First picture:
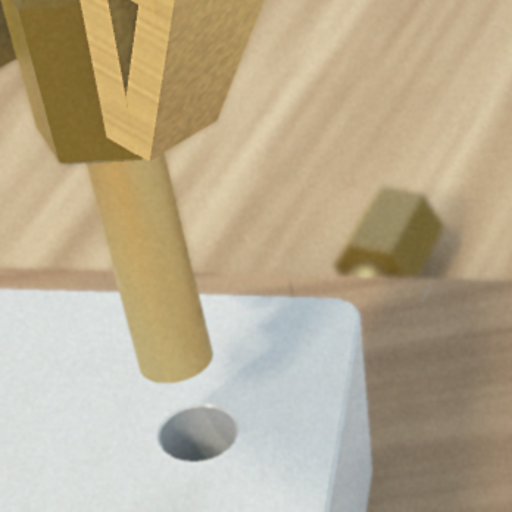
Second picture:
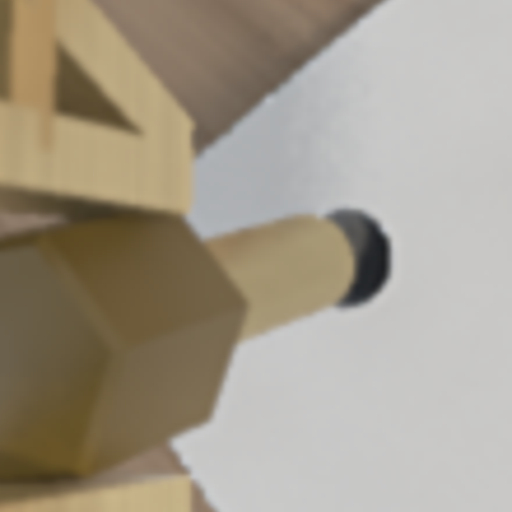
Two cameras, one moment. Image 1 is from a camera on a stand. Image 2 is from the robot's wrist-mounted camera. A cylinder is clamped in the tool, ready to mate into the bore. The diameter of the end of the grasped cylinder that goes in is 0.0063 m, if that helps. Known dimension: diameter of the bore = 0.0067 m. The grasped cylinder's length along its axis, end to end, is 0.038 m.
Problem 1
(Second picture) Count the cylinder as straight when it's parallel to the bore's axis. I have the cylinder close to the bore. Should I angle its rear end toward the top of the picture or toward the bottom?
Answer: Top
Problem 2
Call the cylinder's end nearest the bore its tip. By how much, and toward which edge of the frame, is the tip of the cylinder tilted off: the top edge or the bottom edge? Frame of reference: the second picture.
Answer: 8° toward the top edge
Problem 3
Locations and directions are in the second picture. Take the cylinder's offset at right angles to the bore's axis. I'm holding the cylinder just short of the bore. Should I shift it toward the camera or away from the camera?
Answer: I should shift it away from the camera.
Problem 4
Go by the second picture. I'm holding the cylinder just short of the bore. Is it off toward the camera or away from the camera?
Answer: It's off toward the camera.
